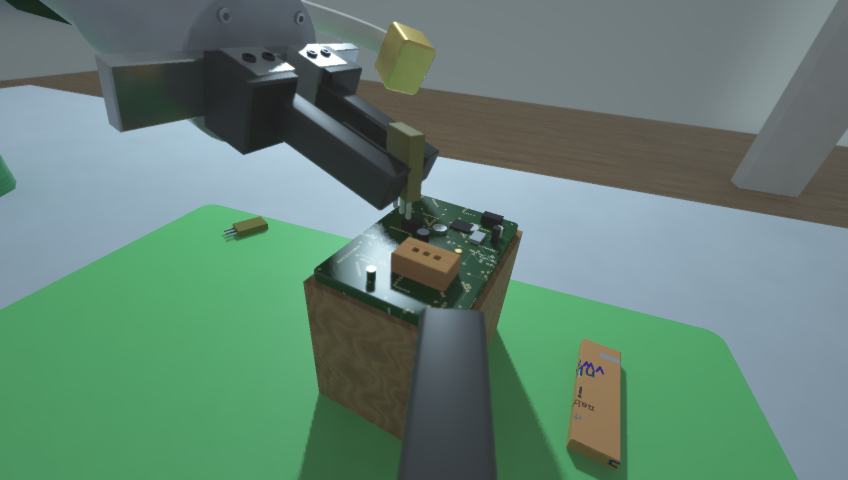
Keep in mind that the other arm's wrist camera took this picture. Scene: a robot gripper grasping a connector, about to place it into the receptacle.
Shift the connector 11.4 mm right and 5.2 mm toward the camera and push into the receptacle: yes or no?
No. Roll the connector 29° counterclockwise, as seen from its tail end. Then make that move, and guide it straight in.

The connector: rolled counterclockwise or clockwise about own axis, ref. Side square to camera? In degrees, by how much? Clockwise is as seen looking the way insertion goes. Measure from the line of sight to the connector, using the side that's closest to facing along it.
Counterclockwise, 32°

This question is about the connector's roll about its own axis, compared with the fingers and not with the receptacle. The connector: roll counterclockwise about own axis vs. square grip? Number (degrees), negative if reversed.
-29
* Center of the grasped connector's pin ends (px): (401, 212)
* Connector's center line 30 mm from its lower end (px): (405, 138)
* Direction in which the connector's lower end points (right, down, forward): [-0.08, 0.83, 0.55]
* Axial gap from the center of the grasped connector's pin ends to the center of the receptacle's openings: 15.6 mm
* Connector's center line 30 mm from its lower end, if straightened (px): (405, 138)
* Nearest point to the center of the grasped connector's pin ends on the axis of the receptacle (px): (429, 221)
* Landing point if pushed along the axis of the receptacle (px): (400, 244)
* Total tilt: 0°
